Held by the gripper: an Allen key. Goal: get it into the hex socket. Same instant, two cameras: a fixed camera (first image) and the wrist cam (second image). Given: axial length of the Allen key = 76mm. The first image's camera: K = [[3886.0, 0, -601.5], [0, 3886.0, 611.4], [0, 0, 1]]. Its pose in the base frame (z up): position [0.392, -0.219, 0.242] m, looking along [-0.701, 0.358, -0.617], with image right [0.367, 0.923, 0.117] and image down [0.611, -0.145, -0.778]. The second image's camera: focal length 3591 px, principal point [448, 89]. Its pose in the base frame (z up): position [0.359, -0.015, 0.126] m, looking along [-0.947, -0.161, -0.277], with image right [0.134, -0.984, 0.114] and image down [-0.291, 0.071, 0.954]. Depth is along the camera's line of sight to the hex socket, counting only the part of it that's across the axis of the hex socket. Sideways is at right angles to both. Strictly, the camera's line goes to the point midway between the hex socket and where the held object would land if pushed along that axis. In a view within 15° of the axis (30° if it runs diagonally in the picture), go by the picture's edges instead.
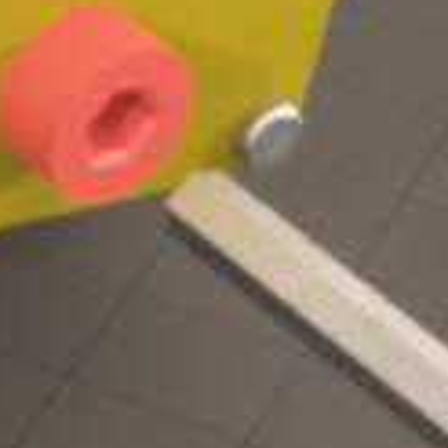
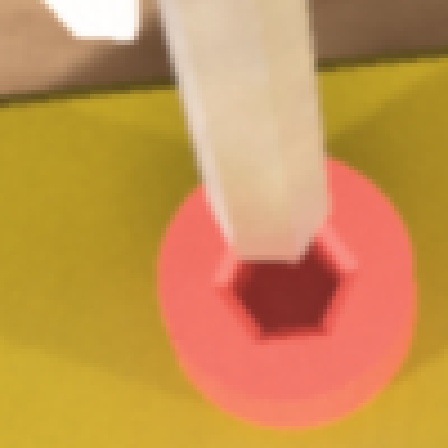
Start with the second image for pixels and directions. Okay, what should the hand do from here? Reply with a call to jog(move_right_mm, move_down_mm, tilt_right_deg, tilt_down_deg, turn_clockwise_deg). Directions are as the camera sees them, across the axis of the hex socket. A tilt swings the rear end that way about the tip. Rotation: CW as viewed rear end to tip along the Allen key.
jog(0.5, 1.4, 0, -1, -9)
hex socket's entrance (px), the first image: [122, 127]
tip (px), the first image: [191, 200]
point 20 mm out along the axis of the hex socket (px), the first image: [271, 251]
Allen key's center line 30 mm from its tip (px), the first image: [430, 390]
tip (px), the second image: [270, 210]
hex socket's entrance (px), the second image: [285, 275]
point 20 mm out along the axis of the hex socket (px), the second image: [270, 187]
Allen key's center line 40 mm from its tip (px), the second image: [233, 9]
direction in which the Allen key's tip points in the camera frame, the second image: [-0.01, 0.26, 0.97]
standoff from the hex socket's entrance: 10 mm
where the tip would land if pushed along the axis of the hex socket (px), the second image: [278, 252]
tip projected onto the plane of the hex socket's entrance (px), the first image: [121, 140]
